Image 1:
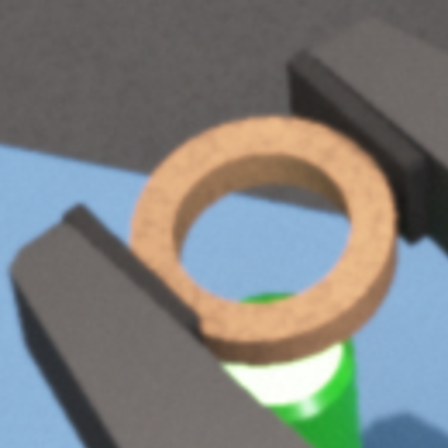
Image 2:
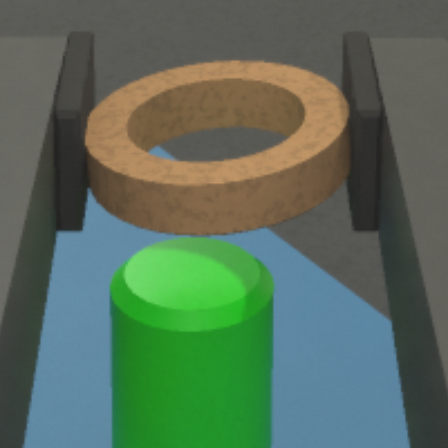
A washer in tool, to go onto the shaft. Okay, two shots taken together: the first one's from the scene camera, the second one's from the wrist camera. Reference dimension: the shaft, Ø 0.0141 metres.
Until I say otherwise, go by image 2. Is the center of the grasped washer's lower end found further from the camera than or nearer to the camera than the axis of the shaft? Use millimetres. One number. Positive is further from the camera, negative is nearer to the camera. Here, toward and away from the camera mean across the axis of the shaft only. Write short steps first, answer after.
Image 2: leading end at [220, 168], shaft at [192, 272]
Image 1: leading end at [268, 257], shaft at [274, 348]
Let g be the gap along the axis, d the offset away from image 2's camera, and s the offset to the right in image 2
s ≈ 2.4 mm
In image 2 it looks 8.6 mm out along the axis: 0.85 g + 0.52 d = 8.6
In image 1 it looks 0.3 mm across the axis (right is positive): -0.58 d + 0.81 s = 0.3
Solving: g = 8.4 mm, d = 2.8 mm
Answer: 2.8

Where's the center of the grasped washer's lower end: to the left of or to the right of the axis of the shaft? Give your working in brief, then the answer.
Leading end at [220, 168], shaft at [192, 272]
Gap along the axis ≈ 8.3 mm
Pushed straight on, it lands at [220, 254]
Its miss has a component of 28.2 px to the right
Scale that way ≈ 11.57 px/mm
Offset = 28.2 / 11.57 = 2.4 mm
Answer: right

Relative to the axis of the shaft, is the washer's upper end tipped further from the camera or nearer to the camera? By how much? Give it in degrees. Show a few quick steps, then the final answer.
If it were straight, the washer would be seen about 62° from end-on
It's seen about 62° from end-on
Its upper end leans 62 - 62 = 0°
Answer: 0 degrees

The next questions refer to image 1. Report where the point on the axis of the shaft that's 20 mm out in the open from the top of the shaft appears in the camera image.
[260, 210]

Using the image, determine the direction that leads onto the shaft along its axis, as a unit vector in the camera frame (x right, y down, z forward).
[0.03, 0.54, 0.84]

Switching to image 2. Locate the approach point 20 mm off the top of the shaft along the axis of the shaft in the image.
[192, 57]

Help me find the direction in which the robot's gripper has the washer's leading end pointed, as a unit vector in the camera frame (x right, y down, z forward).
[0.08, 0.95, 0.29]

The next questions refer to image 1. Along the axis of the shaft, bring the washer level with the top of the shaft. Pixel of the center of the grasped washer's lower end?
[274, 313]

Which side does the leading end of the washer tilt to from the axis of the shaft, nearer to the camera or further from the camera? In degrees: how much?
3 degrees further
